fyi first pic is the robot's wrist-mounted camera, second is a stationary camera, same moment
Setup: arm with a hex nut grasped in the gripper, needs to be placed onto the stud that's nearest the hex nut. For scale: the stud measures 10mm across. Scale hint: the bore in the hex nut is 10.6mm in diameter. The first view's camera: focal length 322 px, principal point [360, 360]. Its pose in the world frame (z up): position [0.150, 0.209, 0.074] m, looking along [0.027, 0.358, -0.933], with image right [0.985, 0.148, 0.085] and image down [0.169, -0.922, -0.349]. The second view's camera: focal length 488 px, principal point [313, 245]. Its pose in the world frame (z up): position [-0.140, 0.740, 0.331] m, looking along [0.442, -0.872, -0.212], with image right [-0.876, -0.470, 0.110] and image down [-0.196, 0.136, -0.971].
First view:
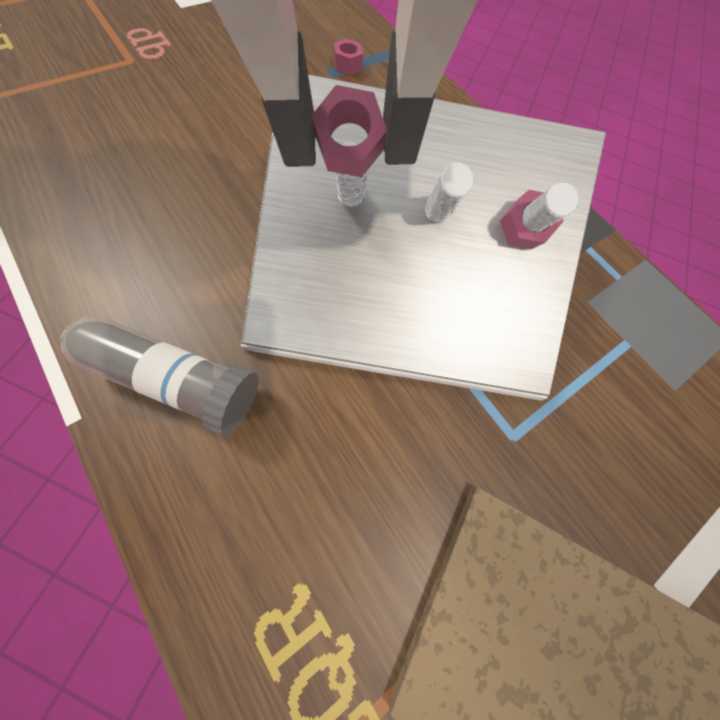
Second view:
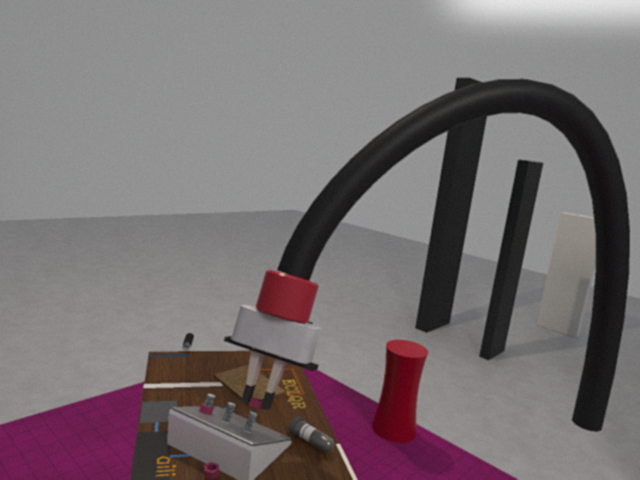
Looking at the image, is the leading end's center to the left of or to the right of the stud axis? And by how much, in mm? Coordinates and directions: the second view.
0 mm
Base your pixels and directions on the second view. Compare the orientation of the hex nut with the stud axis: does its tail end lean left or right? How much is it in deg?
0°
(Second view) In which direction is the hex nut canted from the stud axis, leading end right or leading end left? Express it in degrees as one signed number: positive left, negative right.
0
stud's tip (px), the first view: [350, 159]
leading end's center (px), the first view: [349, 144]
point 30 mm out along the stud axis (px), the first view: [348, 75]
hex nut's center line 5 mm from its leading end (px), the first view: [349, 132]
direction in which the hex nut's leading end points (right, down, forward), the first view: [-0.01, -0.07, 1.00]
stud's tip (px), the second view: [253, 412]
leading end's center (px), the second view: [255, 406]
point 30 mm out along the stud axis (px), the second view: [261, 387]
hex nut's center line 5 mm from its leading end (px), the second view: [256, 402]
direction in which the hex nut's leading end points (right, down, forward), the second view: [-0.30, 0.94, -0.17]
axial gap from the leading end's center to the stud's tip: 7 mm
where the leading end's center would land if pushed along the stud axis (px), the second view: [253, 412]
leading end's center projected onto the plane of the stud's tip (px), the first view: [350, 159]
